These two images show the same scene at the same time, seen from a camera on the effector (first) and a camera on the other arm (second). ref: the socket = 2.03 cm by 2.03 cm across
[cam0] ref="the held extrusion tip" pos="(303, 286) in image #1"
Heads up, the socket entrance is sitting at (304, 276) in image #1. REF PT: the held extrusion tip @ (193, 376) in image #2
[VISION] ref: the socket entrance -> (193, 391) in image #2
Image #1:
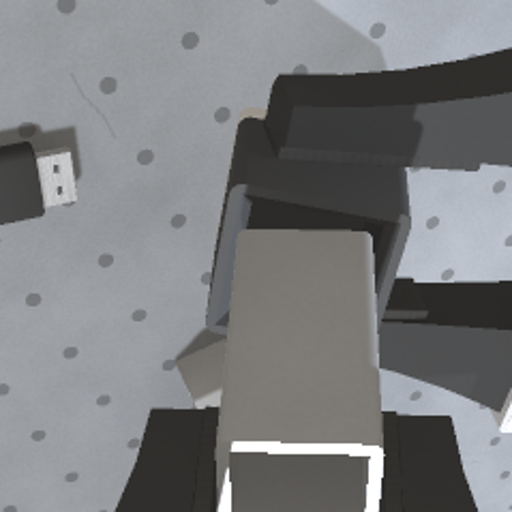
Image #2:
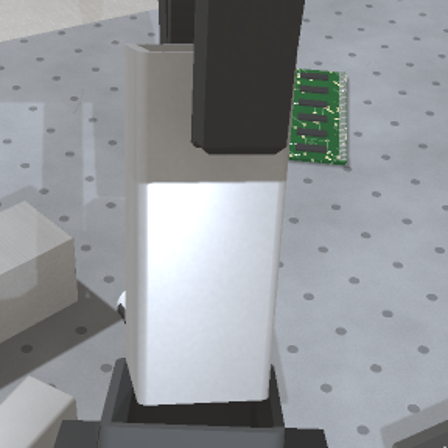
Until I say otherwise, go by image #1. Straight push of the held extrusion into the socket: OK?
Not yet. Twist the held extrusion 11 deg clockwise, as seen from its tail end. Then guide it straight in.
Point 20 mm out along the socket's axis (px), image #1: (302, 355)
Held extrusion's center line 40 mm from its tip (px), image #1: (299, 465)
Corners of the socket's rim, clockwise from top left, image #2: (135, 365), (253, 369), (260, 421), (125, 416)
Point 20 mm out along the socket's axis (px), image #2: (198, 268)
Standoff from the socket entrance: 0.003 m
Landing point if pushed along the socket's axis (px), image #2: (192, 391)
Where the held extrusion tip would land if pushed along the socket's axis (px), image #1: (303, 276)

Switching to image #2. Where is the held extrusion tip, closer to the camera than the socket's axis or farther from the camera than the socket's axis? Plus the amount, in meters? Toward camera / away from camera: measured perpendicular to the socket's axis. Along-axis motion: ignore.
0.000 m
